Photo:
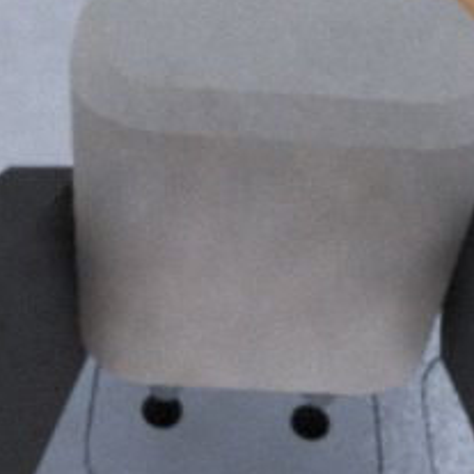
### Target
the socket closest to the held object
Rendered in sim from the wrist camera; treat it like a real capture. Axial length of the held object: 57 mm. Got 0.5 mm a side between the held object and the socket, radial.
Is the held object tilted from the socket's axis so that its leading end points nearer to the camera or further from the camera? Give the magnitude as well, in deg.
Further, 1 deg

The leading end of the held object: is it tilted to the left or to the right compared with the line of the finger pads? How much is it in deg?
Left, 5 deg

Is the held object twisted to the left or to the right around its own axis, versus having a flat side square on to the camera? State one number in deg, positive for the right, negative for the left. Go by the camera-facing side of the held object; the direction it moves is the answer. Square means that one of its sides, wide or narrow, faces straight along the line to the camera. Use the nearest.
6

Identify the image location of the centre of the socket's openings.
(236, 416)

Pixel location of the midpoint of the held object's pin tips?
(242, 390)

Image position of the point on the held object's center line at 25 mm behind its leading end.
(260, 262)

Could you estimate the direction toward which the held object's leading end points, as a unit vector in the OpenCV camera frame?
[-0.09, 0.75, 0.65]

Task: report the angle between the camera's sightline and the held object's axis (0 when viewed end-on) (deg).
33 deg

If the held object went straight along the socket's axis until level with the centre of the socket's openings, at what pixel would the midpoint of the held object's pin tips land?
(236, 413)
